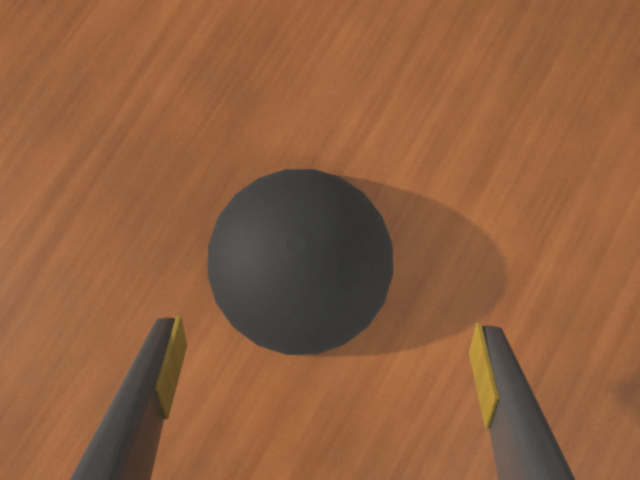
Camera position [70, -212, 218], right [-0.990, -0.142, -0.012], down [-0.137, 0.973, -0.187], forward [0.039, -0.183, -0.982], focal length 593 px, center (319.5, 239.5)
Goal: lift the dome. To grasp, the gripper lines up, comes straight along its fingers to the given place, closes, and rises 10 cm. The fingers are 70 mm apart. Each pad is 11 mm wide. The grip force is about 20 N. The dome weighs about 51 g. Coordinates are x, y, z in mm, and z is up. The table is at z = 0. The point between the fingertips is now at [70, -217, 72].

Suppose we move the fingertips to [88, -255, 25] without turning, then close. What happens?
It slips out of the fingers as they lift.

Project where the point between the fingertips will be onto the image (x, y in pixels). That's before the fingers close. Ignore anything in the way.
[290, 214]

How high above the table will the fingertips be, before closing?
25 mm
